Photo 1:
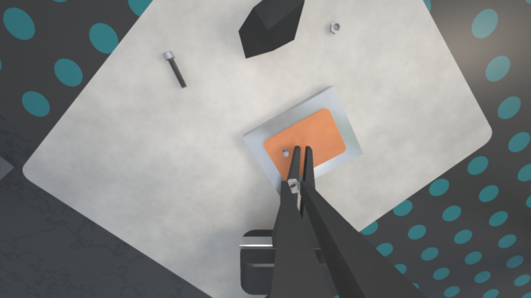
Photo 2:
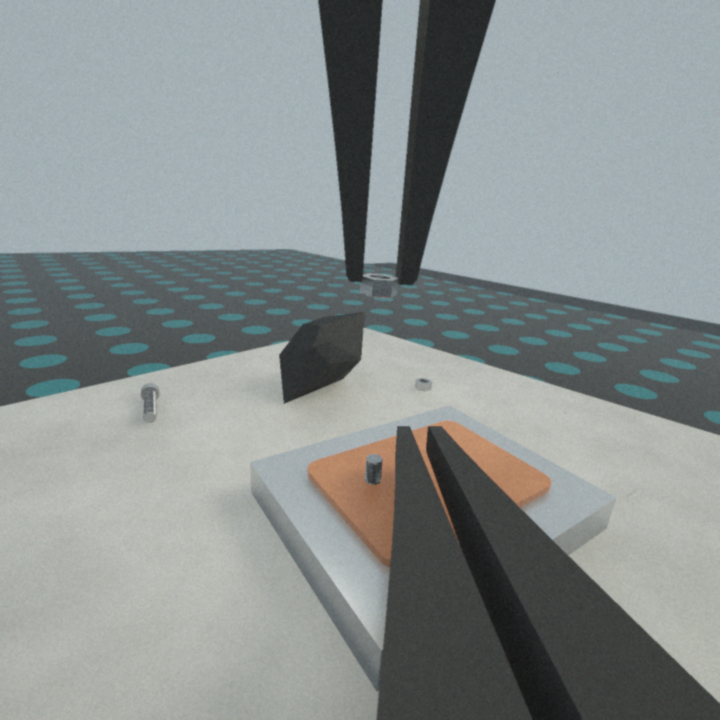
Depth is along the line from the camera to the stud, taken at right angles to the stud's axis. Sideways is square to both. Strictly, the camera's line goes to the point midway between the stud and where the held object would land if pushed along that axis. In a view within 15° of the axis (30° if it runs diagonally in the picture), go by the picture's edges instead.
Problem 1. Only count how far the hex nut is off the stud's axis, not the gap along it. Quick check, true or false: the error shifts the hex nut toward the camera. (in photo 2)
True
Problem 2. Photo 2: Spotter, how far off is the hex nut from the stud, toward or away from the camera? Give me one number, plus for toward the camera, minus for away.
+3.3 mm
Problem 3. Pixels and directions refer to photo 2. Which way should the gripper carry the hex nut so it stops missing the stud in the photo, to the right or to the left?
It should carry it to the right.
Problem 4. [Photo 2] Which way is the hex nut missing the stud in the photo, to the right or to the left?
It's missing it to the left.
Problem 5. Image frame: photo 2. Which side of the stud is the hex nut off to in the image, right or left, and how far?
Left, 2.9 mm
